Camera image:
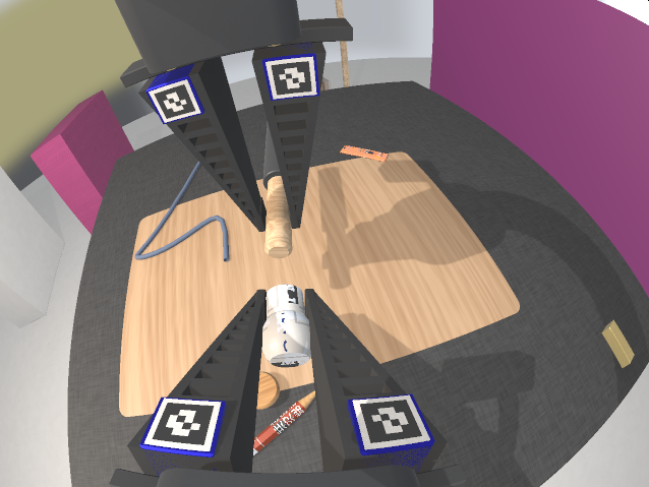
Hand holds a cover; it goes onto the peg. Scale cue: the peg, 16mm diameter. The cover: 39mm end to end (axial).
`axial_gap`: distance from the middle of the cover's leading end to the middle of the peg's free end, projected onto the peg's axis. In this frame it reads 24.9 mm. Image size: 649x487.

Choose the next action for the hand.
Swing the cover's back end 3° left and 7° away from the camera, pivoting on its leading end. Move the cover 3.2 mm left and 5.5 mm toward the camera. Then slide it straight on.
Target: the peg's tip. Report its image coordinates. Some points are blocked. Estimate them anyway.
(278, 252)
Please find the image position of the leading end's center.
(284, 295)
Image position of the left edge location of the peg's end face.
(268, 252)
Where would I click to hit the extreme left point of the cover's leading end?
(266, 296)
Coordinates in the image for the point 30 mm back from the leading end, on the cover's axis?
(288, 344)
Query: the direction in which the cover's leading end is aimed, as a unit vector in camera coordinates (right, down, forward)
[-0.07, -0.82, 0.57]
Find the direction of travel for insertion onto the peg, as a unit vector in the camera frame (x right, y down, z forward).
[-0.01, -0.89, 0.46]
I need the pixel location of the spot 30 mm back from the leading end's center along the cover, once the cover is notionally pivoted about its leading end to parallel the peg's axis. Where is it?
(285, 346)
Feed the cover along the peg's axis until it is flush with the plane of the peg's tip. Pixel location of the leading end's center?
(284, 258)
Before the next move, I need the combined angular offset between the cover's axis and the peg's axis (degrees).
8°
